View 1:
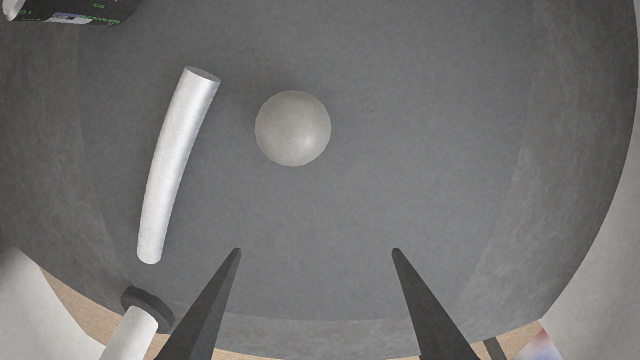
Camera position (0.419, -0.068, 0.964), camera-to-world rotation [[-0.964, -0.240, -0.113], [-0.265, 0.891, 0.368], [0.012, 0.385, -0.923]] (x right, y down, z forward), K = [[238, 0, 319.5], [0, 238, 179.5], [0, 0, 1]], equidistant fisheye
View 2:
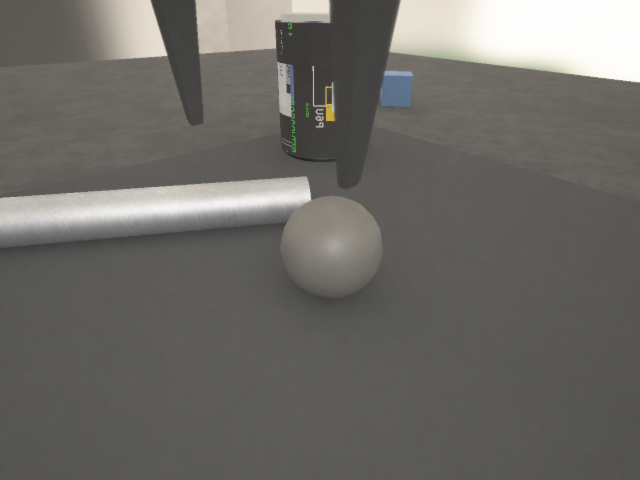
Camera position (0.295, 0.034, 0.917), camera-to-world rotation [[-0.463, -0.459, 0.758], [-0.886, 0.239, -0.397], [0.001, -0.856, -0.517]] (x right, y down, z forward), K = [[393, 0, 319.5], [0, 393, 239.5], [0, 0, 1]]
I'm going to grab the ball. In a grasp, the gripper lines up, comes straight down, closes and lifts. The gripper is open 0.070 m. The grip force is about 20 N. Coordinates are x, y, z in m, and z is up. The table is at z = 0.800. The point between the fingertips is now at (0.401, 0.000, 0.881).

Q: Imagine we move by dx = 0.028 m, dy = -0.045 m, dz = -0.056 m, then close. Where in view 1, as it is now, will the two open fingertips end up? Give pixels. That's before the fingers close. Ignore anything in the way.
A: (233, 121) and (350, 119)

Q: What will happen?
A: It's held firmly, and lifts cleanly.
